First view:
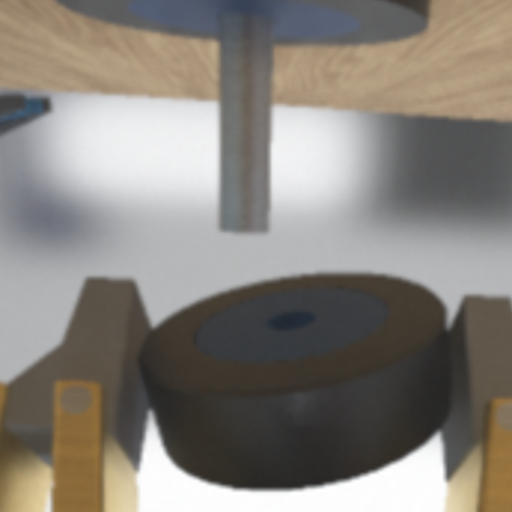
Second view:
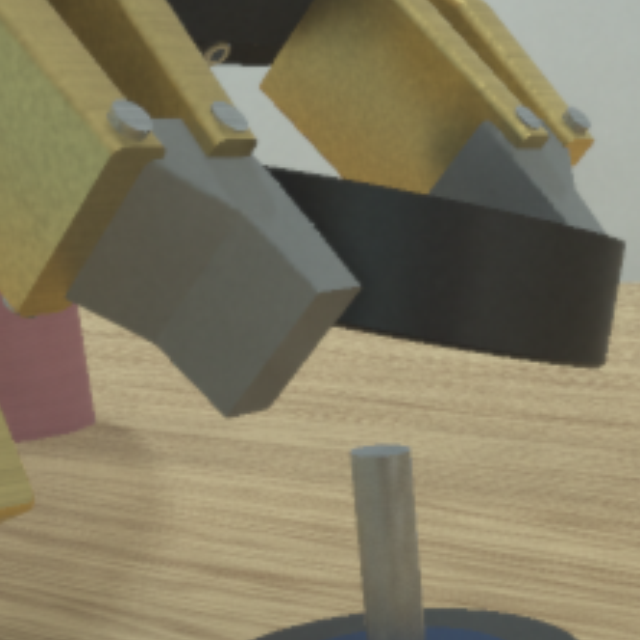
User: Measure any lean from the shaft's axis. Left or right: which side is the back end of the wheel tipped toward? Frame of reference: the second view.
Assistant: Right

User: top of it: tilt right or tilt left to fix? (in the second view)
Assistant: left

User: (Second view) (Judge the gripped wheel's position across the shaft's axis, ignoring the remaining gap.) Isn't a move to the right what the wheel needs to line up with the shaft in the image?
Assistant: No

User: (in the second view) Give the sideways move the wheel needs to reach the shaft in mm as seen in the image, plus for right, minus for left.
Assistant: -5.8 mm

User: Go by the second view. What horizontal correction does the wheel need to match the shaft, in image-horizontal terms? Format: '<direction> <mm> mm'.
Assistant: left 5.8 mm

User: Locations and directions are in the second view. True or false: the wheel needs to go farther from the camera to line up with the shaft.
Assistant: False

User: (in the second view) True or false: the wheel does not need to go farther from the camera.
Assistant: True

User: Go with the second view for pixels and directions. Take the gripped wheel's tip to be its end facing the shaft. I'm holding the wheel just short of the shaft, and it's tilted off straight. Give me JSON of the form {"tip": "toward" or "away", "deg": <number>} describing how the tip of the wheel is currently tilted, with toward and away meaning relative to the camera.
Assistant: {"tip": "toward", "deg": 4.0}
